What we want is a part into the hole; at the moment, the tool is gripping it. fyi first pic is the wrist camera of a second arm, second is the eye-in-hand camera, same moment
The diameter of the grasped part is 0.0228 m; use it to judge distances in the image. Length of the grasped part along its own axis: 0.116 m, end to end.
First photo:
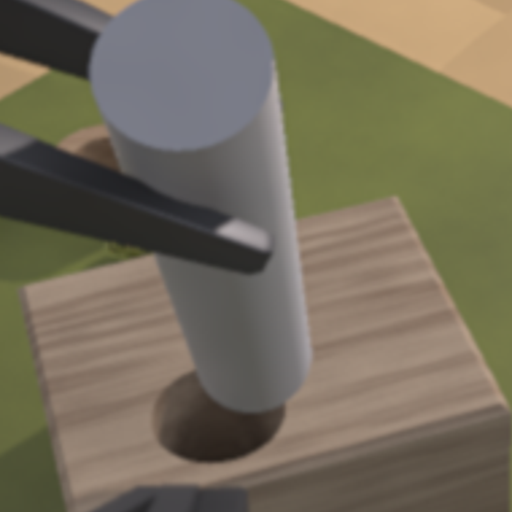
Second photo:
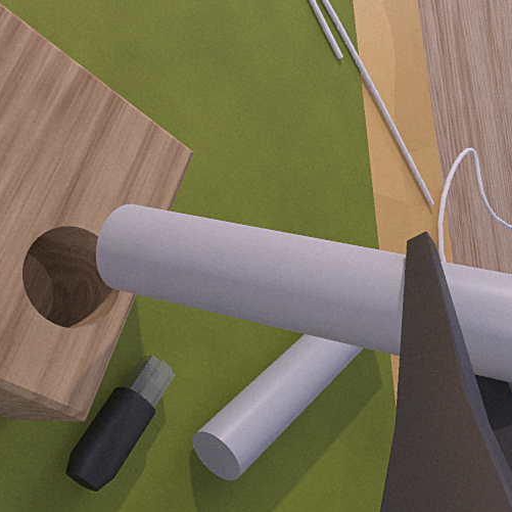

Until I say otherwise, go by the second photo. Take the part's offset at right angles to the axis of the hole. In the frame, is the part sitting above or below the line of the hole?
Above

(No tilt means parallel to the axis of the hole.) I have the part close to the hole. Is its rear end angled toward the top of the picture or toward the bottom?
Bottom

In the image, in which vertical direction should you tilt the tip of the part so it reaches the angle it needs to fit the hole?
Down

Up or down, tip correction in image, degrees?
Down 21°

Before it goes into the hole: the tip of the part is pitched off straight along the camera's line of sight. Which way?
Toward the lens

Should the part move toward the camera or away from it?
toward

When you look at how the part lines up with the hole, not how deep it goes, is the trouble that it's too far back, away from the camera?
Yes

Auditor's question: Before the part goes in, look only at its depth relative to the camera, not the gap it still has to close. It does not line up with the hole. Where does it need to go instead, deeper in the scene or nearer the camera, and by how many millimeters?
Nearer the camera, 7.7 mm
